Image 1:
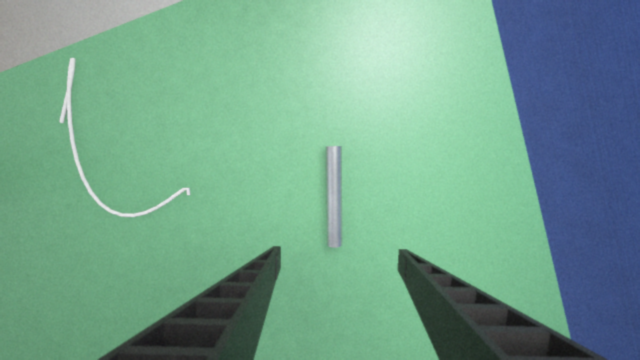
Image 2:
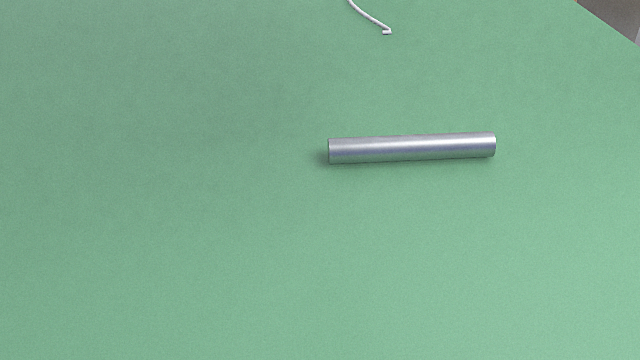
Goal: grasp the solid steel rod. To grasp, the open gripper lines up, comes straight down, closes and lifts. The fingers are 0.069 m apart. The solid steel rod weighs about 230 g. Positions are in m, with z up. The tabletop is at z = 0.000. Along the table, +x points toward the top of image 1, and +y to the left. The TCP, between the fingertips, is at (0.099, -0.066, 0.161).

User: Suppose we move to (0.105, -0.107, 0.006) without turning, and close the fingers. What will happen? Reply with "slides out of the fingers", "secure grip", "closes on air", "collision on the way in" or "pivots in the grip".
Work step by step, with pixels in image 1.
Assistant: Open fingertips: (338, 194) and (398, 195)
Their height above the table: 0.006 m
Way in: a finger hits the solid steel rod at (334, 202).
Answer: collision on the way in
